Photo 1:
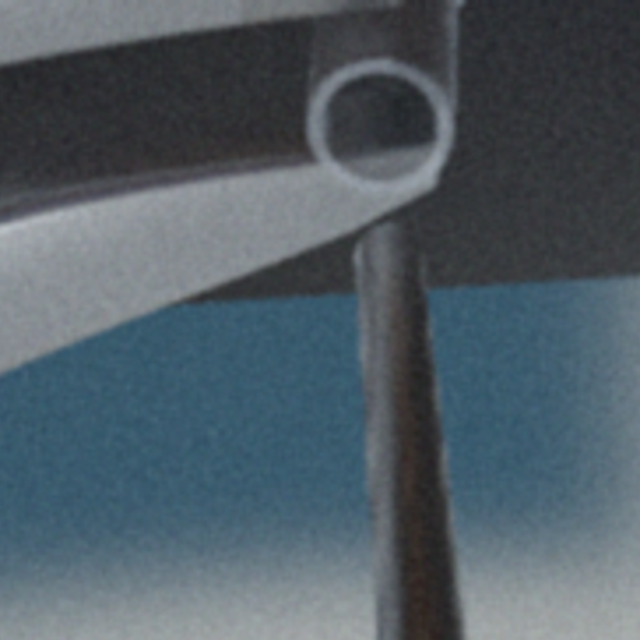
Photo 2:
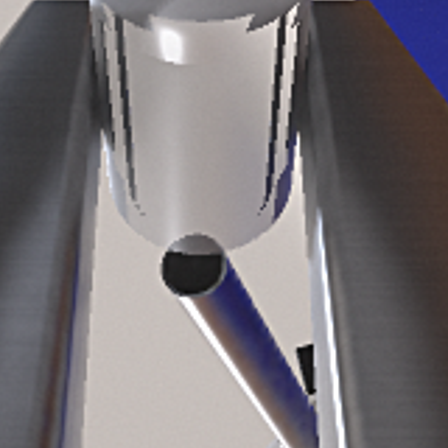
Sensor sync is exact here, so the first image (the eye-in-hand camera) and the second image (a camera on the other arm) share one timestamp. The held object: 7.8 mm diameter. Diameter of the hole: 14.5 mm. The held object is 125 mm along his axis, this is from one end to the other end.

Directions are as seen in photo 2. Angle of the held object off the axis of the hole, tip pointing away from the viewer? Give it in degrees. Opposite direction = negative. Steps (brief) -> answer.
Tip at [194, 266]
50 mm back along its center line: [268, 380]
If it were straight, that would be at [195, 425]
The difference has a component of 40.6 px away from the viewer
At about 6.47 px/mm, that's 40.6 / 6.47 = 6.3 mm
Its rear end leans asin(6.3 / 50) = 7° that way, so its tip points toward the viewer
So: -7

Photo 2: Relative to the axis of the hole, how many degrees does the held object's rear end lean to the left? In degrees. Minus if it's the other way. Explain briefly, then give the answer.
Tip at [194, 266]
50 mm back along its center line: [268, 380]
If it were straight, that would be at [195, 425]
The difference has a component of 73.1 px to the right
At about 6.8 px/mm, that's 73.1 / 6.8 = 10.8 mm
Its rear end leans asin(10.8 / 50) = 12° that way, so its tip points to the left
So: -12

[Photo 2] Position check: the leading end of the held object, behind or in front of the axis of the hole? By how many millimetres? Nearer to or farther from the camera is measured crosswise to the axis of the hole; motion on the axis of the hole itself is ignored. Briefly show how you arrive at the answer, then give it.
Photo 2: tip at [194, 266], hole at [200, 175]
Photo 1: tip at [389, 256], hole at [379, 128]
Let g be the gap along the axis, d the offset away from photo 2's camera, and s the offset to the right in photo 2
s ≈ -0.7 mm
In photo 2 it looks 10.4 mm out along the axis: 0.52 g - 0.85 d = 10.4
In photo 1 it looks 2.0 mm across the axis (right is positive): 0.96 d - 0.29 s = 2.0
Solving: g = 23.1 mm, d = 1.9 mm
So: Behind, 1.9 mm
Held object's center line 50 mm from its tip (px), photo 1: [409, 490]
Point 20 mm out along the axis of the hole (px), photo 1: [373, 237]
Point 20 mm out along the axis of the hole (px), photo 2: [200, 269]
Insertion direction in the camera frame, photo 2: [0.00, -0.56, -0.83]
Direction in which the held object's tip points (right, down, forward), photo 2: [-0.21, -0.44, -0.87]
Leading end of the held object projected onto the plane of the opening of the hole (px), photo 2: [193, 159]
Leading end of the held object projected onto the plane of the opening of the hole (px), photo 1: [396, 131]

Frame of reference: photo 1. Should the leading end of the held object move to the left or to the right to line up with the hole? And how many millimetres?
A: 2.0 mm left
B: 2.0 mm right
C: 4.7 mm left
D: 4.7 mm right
A
